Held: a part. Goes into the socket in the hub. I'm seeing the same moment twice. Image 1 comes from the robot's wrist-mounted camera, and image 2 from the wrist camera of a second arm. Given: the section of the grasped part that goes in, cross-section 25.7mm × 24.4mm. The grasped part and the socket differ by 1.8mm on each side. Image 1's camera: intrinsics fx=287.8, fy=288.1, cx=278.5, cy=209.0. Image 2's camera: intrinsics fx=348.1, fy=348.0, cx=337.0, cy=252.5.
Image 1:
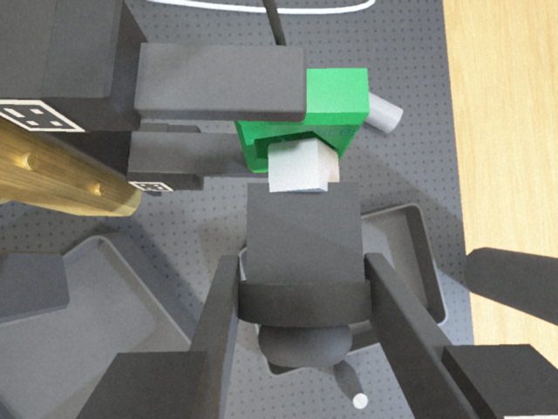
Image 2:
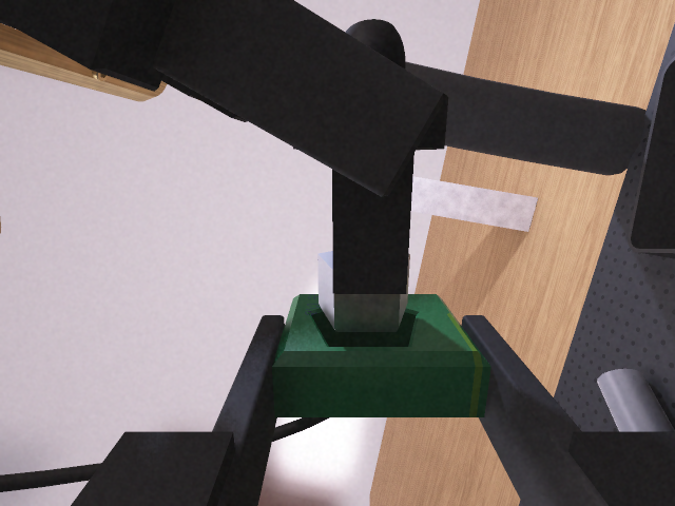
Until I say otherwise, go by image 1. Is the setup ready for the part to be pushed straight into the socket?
Not yet. Shift the part 3 mm left. Then slide it straight in.
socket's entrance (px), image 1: (291, 150)
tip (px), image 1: (299, 152)
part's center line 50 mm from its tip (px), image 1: (303, 300)
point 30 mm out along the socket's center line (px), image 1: (293, 236)
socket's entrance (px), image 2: (364, 320)
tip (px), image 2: (363, 313)
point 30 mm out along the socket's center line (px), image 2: (367, 209)
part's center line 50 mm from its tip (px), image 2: (367, 122)
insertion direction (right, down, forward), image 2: [0.00, 0.96, 0.27]
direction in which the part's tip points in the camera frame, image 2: [0.00, 0.96, 0.27]
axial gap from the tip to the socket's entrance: 1 mm
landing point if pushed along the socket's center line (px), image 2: (363, 315)
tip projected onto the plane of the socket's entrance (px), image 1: (299, 150)
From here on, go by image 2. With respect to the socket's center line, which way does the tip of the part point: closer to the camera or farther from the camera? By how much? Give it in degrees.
0°
